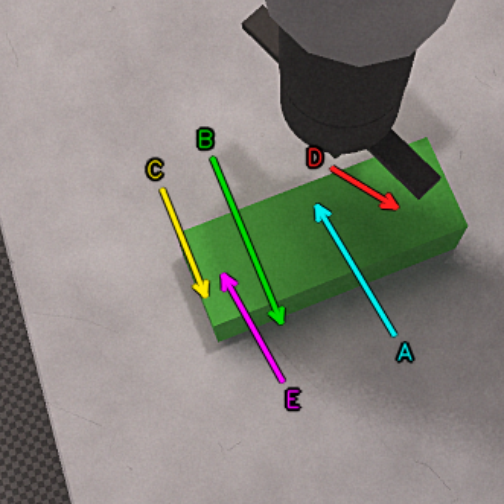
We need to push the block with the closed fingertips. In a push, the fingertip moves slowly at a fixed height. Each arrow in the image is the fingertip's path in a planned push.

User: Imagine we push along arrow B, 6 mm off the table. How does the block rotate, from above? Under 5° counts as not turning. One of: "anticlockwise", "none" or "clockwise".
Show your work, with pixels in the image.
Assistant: The push goes from (212, 158) to (280, 322).
In the image, it goes mostly down.
The center of mass is at (320, 241). Projected to the push's height, it's at (319, 248).
The push's line passes left of the center of mass.
Pushing down, left of the center of mass, turns it counterclockwise.
Answer: anticlockwise
